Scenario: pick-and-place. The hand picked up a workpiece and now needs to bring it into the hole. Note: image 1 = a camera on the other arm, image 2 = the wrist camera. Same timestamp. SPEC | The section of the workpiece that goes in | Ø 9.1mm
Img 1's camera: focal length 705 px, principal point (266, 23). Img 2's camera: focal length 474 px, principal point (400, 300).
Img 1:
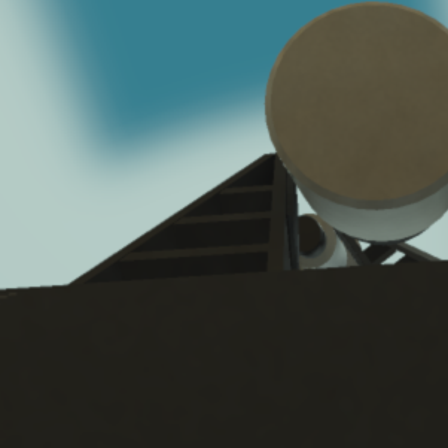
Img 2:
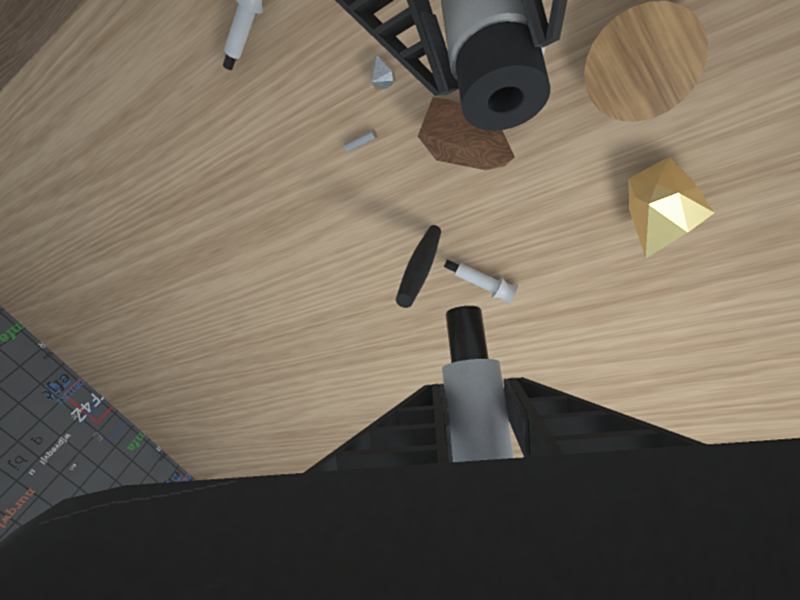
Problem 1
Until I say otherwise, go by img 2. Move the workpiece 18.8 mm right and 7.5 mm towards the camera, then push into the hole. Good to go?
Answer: Yes. It's already straight, so go ahead.
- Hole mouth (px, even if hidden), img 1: (380, 174)
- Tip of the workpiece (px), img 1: (303, 233)
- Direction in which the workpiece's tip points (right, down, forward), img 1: [-0.17, -0.40, -0.90]
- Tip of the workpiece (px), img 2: (463, 311)
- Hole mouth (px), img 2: (505, 100)
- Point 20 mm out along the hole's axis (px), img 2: (517, 163)
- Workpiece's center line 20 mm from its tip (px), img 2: (473, 391)
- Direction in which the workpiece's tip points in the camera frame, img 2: [-0.08, -0.94, 0.33]
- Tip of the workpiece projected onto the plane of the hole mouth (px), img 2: (441, 134)
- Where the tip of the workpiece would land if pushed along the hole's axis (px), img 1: (265, 186)
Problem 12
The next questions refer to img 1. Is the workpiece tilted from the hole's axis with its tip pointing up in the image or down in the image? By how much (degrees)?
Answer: 1° down
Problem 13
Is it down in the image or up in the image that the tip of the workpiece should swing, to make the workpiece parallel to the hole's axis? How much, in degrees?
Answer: 1° up
